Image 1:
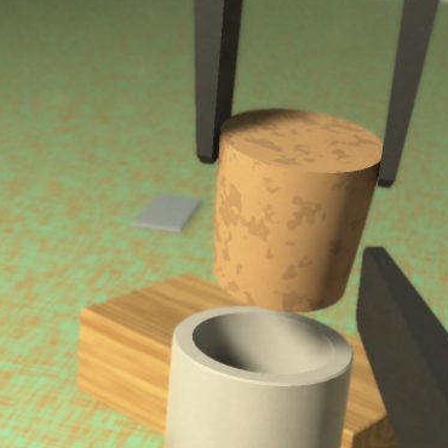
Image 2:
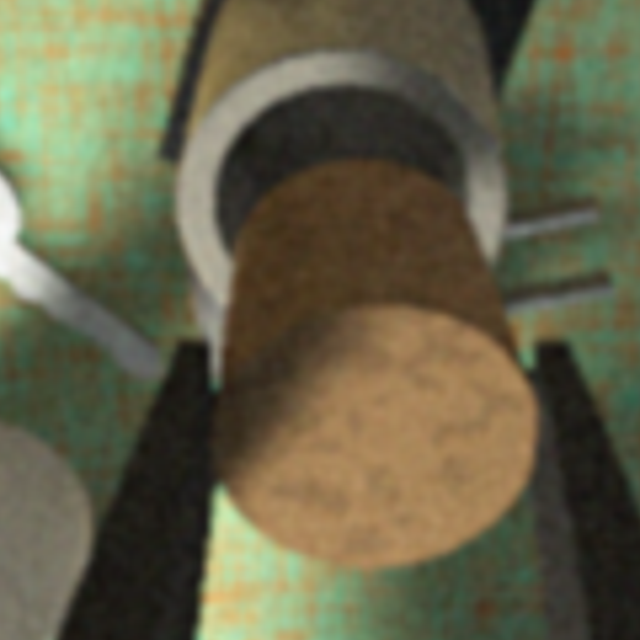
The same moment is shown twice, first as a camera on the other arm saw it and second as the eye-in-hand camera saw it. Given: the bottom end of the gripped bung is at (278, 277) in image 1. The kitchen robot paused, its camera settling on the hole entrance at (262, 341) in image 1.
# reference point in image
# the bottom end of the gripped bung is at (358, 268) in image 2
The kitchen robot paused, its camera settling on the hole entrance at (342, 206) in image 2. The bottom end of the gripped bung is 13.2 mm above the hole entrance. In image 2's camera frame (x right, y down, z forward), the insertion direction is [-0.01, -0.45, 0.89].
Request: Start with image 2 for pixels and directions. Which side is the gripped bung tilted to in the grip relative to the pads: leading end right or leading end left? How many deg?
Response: left, 3°

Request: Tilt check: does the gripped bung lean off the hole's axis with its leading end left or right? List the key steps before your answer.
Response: Leading end at (358, 268)
20 mm back along its center line: (370, 395)
If it were straight, that would be at (356, 368)
The difference has a component of 14.8 px right
At about 11.75 px/mm, that's 14.8 / 11.75 = 1.3 mm
Its rear end leans asin(1.3 / 20) = 4° that way, so its leading end points left
So: left

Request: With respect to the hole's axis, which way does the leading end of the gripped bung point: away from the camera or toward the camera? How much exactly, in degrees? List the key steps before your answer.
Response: If it were straight, the gripped bung would be seen about 25° from end-on
It's seen about 33° from end-on
Its rear end leans 33 - 25 = 8° away from the camera, so its leading end points toward the camera
So: toward, 8°

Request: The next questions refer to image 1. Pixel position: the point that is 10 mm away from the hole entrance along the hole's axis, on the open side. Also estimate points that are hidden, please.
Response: (268, 291)

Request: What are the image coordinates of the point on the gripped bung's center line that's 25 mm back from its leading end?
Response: (300, 147)

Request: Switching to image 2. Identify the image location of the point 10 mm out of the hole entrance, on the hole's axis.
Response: (341, 247)

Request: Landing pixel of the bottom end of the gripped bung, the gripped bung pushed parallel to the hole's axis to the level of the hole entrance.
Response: (359, 212)

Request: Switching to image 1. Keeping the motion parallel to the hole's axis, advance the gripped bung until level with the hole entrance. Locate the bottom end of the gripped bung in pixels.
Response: (271, 344)

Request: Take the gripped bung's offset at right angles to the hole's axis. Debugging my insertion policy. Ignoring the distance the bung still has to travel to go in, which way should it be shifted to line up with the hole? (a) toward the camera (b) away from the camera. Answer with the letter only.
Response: b

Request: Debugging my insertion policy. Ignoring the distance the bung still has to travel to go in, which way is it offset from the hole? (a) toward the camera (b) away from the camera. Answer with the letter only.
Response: a
